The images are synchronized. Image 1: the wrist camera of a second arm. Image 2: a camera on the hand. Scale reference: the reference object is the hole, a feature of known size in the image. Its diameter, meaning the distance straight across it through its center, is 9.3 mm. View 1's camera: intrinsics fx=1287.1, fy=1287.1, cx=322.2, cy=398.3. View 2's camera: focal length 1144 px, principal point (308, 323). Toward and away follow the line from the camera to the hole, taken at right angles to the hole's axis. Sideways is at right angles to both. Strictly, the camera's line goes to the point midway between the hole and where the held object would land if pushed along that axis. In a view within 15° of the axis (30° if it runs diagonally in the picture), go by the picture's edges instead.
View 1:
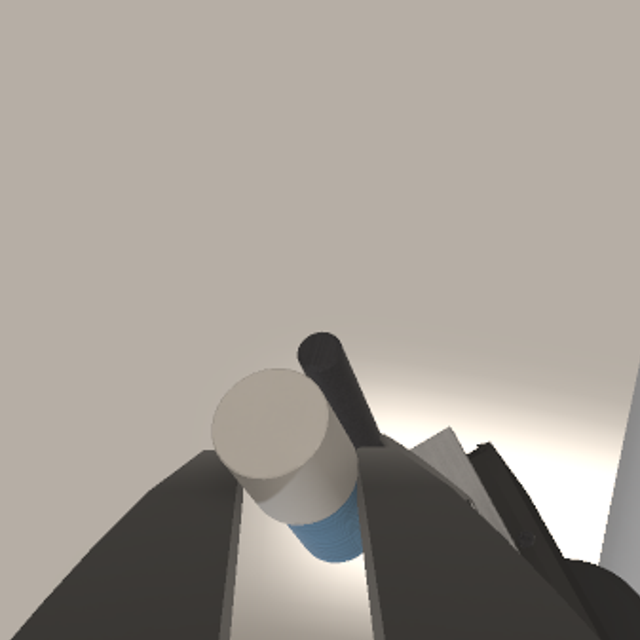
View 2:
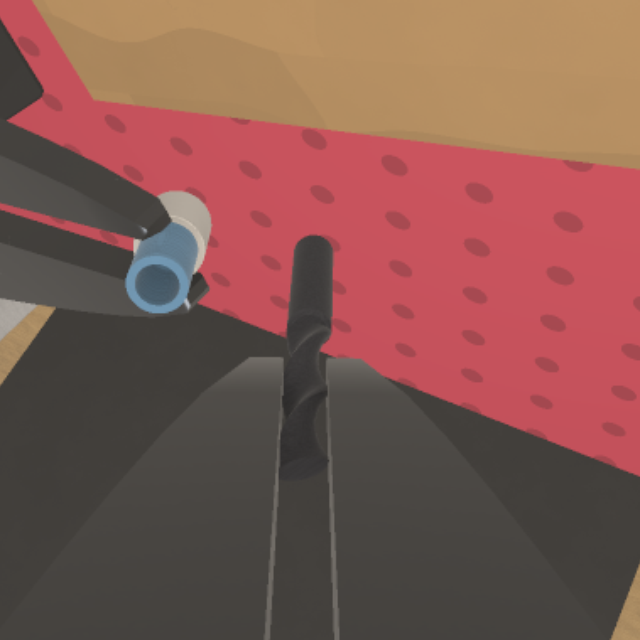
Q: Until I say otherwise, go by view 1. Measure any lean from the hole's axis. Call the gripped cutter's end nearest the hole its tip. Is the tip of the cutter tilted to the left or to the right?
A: The tip is tilted to the right.
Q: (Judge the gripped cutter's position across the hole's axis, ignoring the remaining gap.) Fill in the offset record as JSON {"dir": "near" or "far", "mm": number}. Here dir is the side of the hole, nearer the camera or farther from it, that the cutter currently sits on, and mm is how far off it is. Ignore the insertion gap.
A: {"dir": "far", "mm": 31}
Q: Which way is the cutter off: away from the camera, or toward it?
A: away
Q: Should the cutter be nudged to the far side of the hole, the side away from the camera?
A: No
